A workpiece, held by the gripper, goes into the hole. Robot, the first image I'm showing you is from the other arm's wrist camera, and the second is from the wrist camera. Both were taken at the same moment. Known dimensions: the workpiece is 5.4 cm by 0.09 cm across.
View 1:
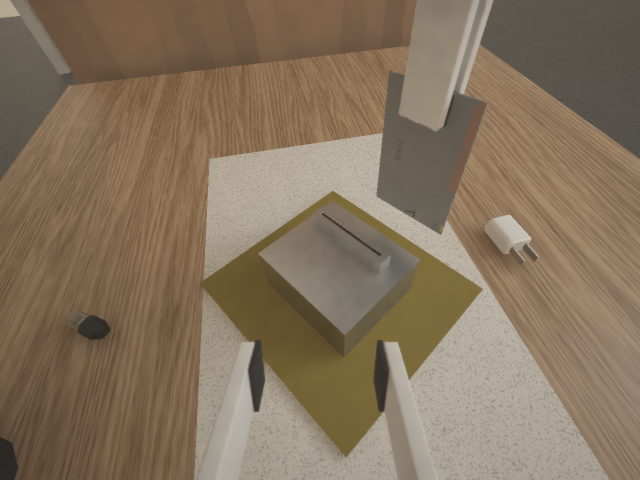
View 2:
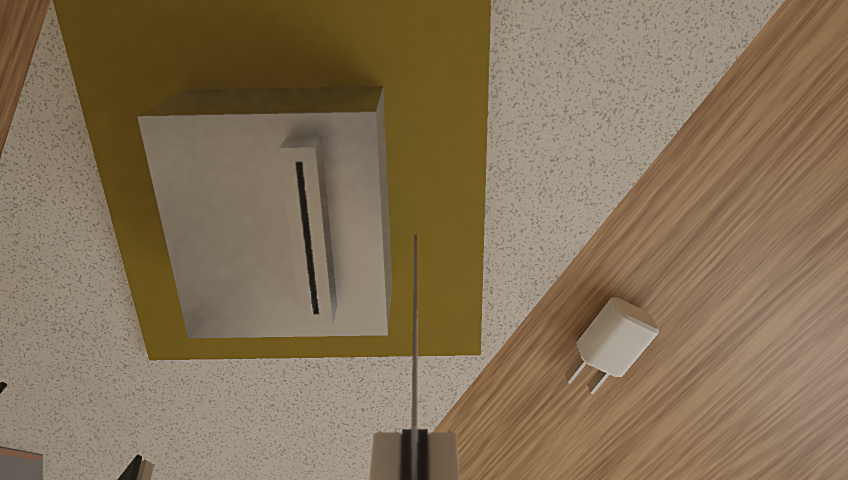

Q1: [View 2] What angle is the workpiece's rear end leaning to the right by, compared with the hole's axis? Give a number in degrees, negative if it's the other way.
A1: +0.1

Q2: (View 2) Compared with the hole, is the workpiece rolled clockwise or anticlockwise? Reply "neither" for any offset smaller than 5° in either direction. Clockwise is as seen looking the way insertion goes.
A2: neither

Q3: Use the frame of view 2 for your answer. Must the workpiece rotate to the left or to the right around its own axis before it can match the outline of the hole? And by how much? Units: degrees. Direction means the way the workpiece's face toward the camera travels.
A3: Left, 1.1°

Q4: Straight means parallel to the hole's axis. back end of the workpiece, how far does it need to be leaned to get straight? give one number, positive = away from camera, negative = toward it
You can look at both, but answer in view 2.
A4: +1.8°

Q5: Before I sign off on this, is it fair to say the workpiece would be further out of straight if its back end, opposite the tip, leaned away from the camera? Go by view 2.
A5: No

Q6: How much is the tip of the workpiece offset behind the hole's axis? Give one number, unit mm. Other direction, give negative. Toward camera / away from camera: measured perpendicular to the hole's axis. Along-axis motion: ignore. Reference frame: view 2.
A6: +13.1

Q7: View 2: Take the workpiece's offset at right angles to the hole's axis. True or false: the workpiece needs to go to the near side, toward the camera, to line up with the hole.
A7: True
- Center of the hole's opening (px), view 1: (349, 232)
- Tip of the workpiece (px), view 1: (406, 214)
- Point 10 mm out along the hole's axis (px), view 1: (349, 222)
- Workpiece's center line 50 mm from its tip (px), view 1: (420, 150)
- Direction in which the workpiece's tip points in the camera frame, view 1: [0.05, 0.65, 0.76]
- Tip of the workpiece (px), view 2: (415, 308)
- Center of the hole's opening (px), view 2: (307, 242)
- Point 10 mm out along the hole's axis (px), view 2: (302, 257)
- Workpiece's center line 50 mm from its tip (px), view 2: (415, 410)
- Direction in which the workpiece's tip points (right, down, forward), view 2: [-0.01, -0.41, 0.91]
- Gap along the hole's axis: 7.3 mm
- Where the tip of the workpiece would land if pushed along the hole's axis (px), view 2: (416, 296)
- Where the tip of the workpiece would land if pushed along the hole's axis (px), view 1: (405, 221)
